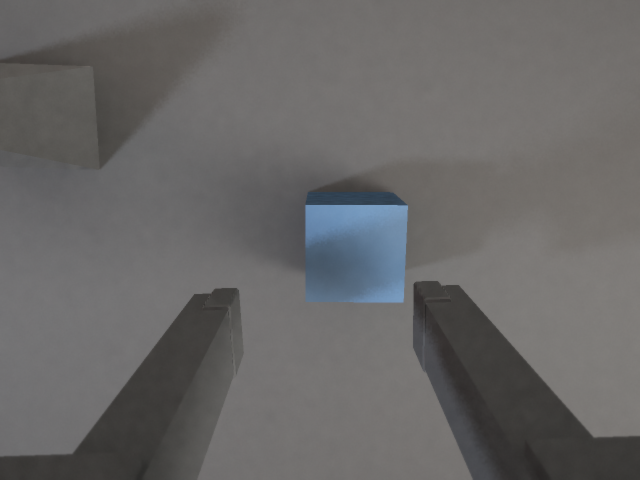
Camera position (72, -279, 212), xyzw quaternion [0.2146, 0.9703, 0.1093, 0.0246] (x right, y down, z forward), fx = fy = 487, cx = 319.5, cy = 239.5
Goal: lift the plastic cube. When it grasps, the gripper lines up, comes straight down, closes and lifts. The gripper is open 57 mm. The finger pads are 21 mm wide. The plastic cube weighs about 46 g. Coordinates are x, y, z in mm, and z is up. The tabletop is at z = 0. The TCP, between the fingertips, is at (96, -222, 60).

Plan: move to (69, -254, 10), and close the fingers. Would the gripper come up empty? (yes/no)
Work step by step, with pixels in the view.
Open fingertips: (283, 183) and (420, 178)
Their height above the table: 10 mm
Way in: clear.
The fingers overlap it by 27 mm from their tips.
Width at the pads: 36 mm
Once gripped, the pads press on it head-on.
Weight: about 46 g
Center of mass: (352, 243), 18 mm horizontally from the middle of where it's gripped
The pads can hold that.
Answer: no

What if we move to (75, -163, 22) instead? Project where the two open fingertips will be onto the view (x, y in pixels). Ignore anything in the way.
(362, 385) and (495, 381)

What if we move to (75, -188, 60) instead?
(341, 381) and (507, 375)

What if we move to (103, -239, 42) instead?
(211, 271) and (367, 265)
